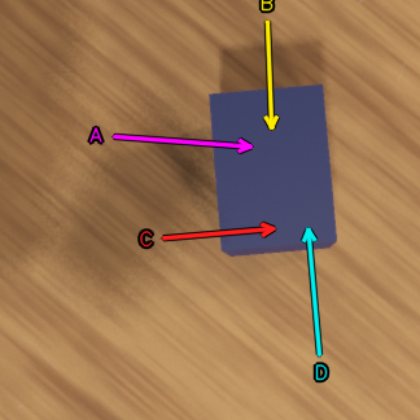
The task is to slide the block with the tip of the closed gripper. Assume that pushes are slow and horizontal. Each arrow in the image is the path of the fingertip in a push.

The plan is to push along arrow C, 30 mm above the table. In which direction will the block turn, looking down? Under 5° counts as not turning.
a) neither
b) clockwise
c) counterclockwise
c
